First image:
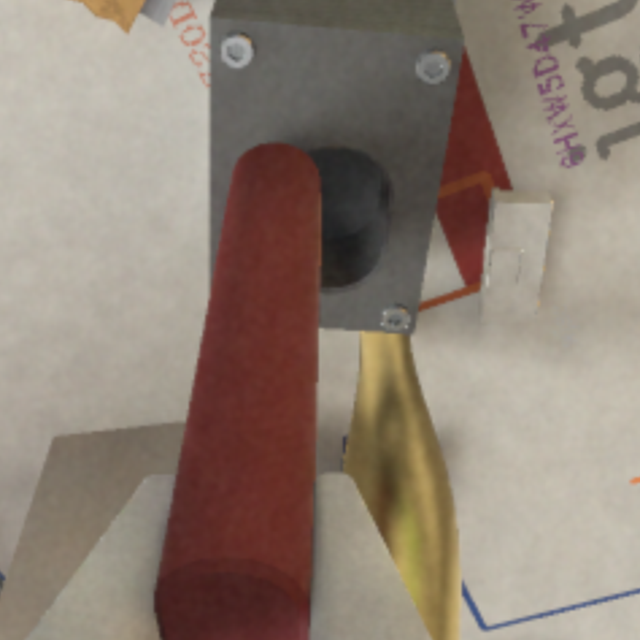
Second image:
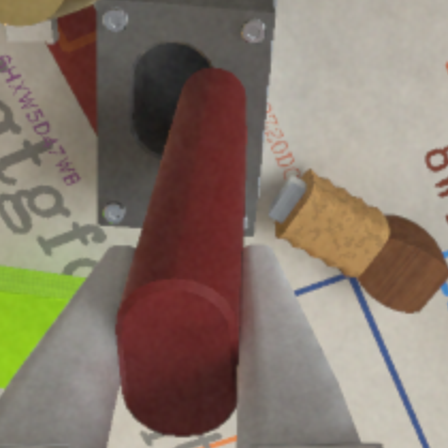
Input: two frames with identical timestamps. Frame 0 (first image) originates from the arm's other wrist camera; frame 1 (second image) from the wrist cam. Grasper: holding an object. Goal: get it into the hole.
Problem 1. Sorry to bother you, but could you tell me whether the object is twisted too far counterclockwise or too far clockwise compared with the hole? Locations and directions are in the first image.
Counterclockwise
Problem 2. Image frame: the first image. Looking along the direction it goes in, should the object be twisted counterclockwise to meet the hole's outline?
No.
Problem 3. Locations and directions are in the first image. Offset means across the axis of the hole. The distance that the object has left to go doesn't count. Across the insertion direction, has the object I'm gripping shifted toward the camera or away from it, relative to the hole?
It has shifted toward the camera.
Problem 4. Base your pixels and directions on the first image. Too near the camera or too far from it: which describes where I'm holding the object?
Too near the camera.
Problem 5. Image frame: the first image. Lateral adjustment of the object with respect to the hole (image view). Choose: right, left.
Right
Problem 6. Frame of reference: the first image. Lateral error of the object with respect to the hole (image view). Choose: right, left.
Left
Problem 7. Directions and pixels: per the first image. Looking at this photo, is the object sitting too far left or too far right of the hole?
It's sitting too far left.
